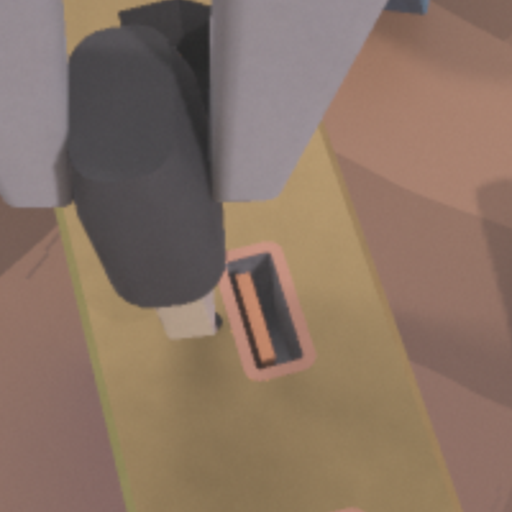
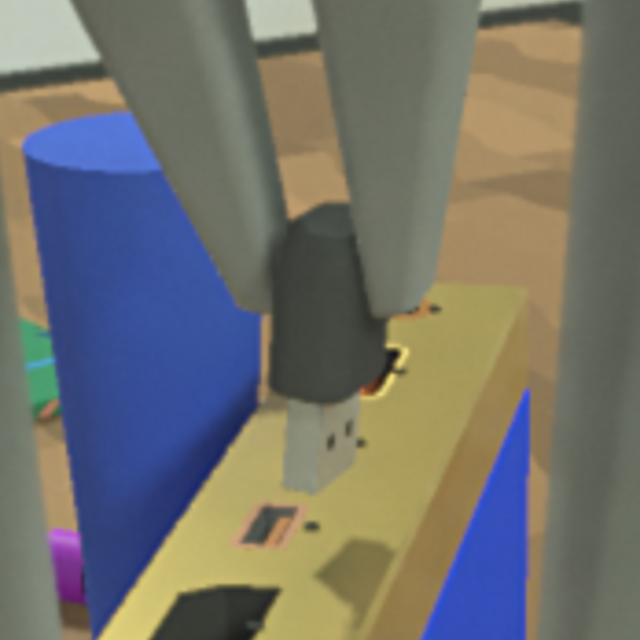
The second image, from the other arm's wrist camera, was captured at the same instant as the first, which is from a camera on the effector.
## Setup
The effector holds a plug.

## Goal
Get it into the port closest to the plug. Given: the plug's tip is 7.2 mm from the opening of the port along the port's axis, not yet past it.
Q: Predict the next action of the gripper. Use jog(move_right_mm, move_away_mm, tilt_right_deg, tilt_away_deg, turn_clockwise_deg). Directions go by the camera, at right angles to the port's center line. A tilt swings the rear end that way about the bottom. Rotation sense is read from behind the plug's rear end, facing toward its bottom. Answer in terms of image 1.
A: jog(6.7, -0.4, 5, 1, -12)

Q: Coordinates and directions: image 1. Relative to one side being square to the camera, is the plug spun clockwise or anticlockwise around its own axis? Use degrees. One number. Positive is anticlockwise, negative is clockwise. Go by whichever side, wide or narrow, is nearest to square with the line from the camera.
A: -16.2
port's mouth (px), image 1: (263, 309)
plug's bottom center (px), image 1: (189, 280)
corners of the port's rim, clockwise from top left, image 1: (224, 262), (270, 250), (304, 358), (256, 370)
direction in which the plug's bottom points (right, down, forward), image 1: [0.17, 0.47, 0.87]
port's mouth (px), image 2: (270, 525)
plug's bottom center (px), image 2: (319, 476)
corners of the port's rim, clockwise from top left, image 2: (262, 505), (300, 508), (277, 546), (238, 544)
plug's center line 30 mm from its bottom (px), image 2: (337, 228)
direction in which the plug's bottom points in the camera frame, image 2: [-0.08, 0.87, 0.49]
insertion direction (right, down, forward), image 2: [0.02, 0.88, 0.48]
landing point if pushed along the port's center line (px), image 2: (320, 533)
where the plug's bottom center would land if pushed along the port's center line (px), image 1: (195, 314)

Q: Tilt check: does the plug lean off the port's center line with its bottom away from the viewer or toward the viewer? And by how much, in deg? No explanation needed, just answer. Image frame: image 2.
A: away, 0.9°
